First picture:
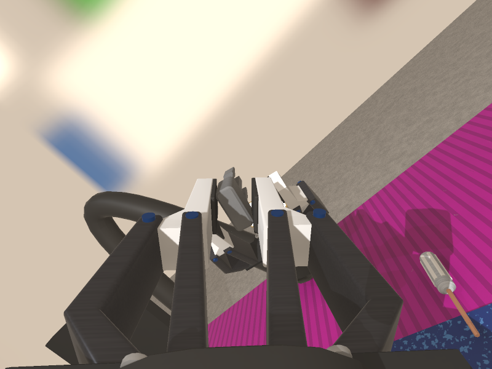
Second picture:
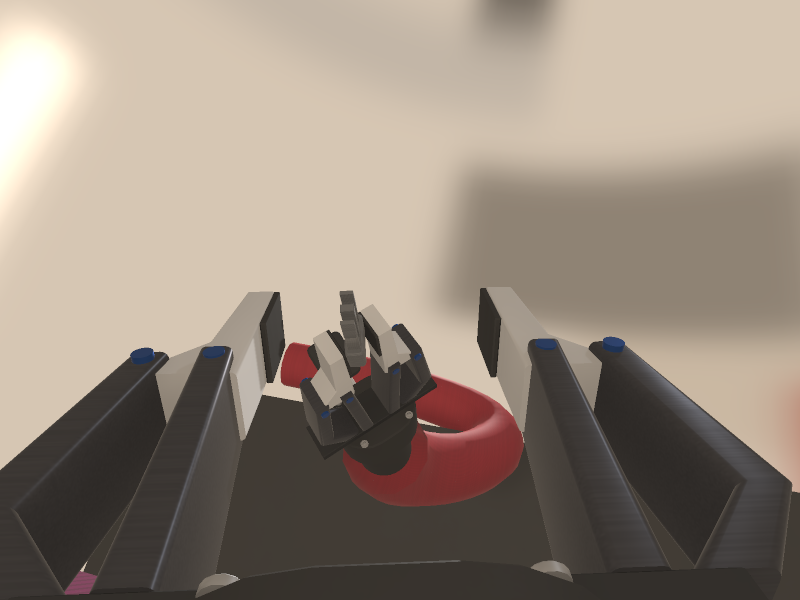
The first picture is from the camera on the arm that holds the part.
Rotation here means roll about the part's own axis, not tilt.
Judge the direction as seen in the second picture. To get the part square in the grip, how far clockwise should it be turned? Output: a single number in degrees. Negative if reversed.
-29
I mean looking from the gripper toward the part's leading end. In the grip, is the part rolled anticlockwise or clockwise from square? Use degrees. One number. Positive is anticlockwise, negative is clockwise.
29
